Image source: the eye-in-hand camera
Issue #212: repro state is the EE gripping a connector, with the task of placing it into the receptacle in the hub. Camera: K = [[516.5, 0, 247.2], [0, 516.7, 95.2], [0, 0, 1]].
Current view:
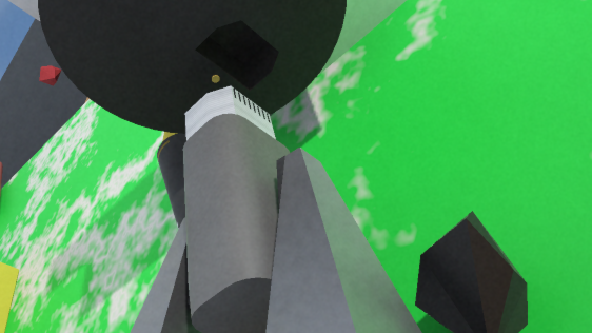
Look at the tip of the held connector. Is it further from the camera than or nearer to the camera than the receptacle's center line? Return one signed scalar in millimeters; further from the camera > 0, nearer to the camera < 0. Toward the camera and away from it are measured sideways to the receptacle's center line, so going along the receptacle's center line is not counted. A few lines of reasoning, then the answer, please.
Tip at (231, 116), receptacle at (241, 54)
Gap along the axis ≈ 11.1 mm
Pushed straight in, it lands at (227, 88)
Its miss has a component of 31.2 px further from the camera
Scale that way ≈ 3.41 px/mm
Offset = 31.2 / 3.41 = 9.1 mm
So: 9.1
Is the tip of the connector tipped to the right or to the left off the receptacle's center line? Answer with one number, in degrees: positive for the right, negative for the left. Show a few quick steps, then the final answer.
Tip at (231, 116)
50 mm back along its center line: (264, 317)
If it were straight, that would be at (265, 316)
The difference has a component of 0.1 px to the left
At about 6.5 px/mm, that's 0.1 / 6.5 = 0.0 mm
Its back end leans asin(0.0 / 50) = 0° that way
So: 0
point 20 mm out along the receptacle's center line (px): (253, 104)
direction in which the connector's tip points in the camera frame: [-0.13, -0.59, 0.80]
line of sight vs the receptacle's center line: 32°
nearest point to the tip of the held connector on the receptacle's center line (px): (247, 80)
